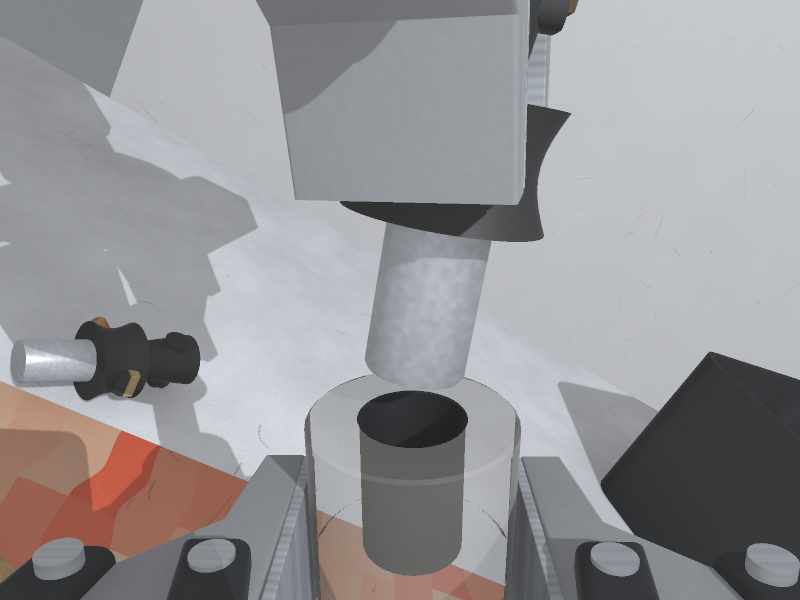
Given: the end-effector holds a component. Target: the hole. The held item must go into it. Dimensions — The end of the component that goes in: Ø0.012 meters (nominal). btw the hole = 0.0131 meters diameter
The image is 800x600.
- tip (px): (413, 369)
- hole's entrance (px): (412, 417)
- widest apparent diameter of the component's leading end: 95 px
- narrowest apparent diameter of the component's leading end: 35 px
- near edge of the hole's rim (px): (412, 446)
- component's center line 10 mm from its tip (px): (428, 289)
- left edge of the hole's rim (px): (359, 416)
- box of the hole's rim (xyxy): [359, 391, 465, 446]
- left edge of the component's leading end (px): (366, 361)
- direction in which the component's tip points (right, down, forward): [-0.16, 0.95, 0.27]
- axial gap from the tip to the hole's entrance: 0.7 cm
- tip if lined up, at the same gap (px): (412, 369)
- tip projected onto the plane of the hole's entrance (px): (413, 417)
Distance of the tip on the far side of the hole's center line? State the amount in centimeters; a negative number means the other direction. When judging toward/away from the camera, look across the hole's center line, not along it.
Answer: 0.0
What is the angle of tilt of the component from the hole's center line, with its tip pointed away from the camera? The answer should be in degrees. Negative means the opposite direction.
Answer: -5
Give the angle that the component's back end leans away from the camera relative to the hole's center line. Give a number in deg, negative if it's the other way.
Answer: 5
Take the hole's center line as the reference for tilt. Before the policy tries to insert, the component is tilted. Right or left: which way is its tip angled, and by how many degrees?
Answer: Left, 9 degrees
